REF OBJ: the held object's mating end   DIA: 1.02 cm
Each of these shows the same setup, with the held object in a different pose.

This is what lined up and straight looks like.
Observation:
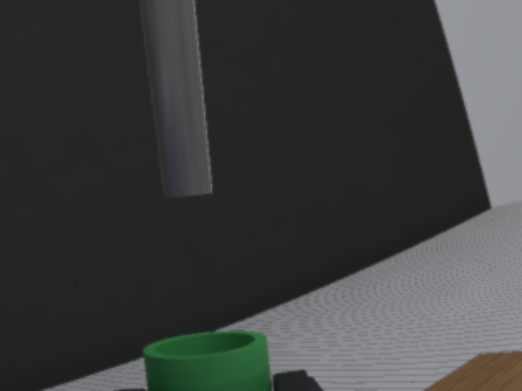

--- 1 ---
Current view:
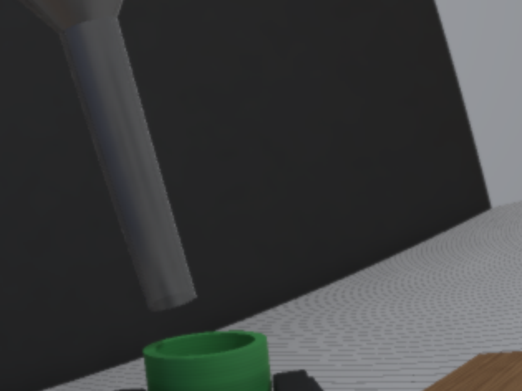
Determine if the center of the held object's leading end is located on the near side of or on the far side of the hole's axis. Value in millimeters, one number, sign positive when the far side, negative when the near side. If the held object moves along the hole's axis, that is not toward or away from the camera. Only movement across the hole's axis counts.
-1.6
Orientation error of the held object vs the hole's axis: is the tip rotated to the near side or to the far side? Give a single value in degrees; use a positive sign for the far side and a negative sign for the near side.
2.5
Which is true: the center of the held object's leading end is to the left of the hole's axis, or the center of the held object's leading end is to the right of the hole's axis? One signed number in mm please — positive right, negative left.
-4.6
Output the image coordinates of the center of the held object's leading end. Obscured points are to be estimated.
[172, 302]
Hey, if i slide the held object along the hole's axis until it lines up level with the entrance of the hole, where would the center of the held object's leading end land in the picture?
[177, 348]

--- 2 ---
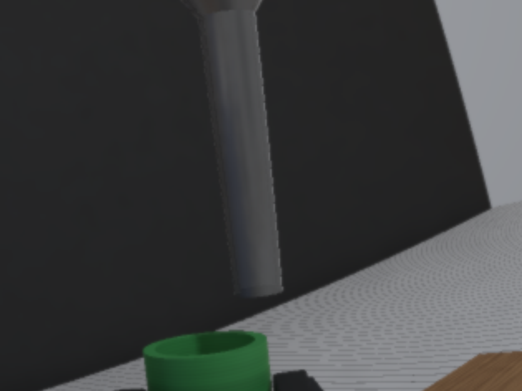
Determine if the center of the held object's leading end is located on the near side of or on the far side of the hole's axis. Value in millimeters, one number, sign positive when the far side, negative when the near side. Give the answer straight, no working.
2.7
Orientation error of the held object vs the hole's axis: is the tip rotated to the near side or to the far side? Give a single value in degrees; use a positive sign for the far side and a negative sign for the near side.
0.3
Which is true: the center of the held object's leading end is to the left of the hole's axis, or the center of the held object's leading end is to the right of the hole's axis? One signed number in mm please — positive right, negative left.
10.0
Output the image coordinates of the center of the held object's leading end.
[258, 293]
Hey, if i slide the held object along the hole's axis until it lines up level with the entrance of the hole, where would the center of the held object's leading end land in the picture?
[263, 334]

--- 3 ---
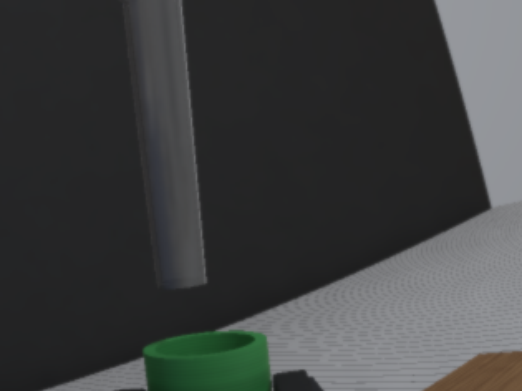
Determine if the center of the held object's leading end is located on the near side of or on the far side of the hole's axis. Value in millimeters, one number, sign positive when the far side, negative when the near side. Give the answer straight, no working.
-0.8
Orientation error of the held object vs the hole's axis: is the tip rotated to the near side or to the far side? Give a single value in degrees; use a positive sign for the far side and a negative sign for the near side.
0.0
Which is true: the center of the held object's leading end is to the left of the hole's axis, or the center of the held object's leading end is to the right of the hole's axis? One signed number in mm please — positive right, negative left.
-2.7
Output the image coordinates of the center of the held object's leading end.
[181, 284]
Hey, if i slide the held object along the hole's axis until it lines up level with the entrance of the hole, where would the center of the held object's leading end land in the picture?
[188, 346]

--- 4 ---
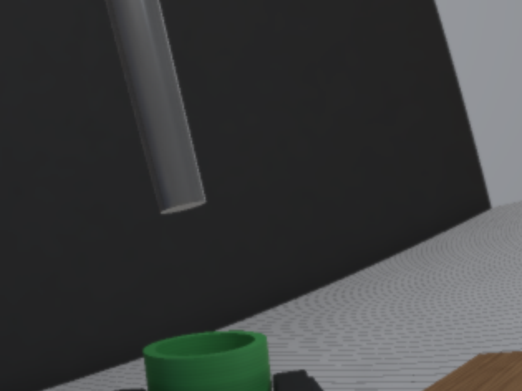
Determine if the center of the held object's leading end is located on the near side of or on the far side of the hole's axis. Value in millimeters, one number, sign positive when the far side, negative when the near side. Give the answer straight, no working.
4.8
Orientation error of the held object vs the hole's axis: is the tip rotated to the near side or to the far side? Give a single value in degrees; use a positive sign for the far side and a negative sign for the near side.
-8.8
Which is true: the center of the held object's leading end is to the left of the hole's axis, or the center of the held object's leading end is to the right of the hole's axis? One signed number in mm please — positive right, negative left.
-1.1
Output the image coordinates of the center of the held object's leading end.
[183, 207]
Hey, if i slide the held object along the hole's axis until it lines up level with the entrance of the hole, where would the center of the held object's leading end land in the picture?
[197, 339]

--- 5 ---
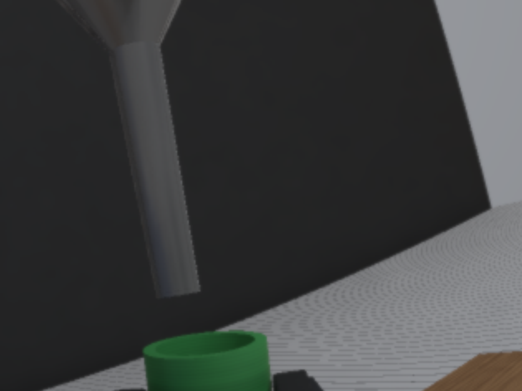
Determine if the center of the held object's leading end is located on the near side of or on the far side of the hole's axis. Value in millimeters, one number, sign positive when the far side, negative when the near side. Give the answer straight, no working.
15.8
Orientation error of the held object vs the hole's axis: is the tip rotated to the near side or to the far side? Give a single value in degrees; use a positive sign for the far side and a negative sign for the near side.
-6.6
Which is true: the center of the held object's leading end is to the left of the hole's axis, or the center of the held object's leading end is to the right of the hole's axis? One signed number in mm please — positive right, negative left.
-3.6
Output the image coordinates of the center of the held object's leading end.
[178, 294]
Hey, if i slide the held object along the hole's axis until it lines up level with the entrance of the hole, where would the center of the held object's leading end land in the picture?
[182, 329]

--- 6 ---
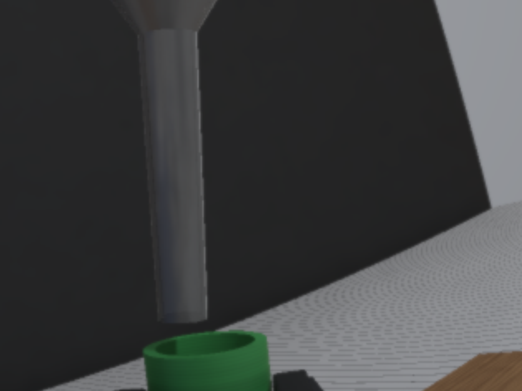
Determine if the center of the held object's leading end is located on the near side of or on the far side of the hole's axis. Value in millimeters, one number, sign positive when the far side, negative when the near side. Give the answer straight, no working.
-0.8
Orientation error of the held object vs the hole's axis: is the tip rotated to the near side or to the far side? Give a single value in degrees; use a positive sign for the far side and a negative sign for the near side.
-0.7
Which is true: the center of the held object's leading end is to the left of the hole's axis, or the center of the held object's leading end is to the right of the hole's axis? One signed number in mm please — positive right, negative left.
-3.2
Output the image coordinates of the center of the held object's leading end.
[182, 319]
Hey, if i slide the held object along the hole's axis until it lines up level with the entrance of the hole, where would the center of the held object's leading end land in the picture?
[186, 347]

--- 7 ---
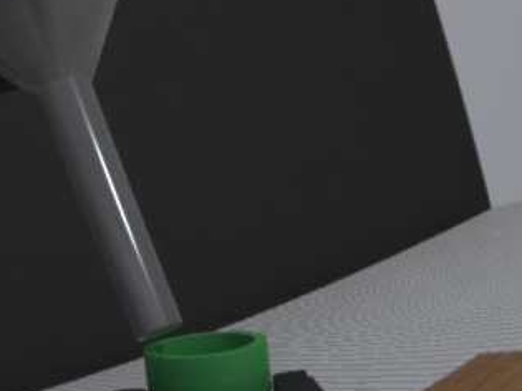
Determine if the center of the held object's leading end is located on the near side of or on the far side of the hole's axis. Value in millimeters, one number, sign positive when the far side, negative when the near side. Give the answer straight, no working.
-1.7
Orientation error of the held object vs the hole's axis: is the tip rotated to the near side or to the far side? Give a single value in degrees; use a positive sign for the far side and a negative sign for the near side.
-19.6
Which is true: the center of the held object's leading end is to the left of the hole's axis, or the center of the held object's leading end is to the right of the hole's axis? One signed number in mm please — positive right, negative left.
-7.2
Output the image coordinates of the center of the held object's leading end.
[160, 332]
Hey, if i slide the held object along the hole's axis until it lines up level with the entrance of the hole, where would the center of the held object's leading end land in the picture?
[162, 350]
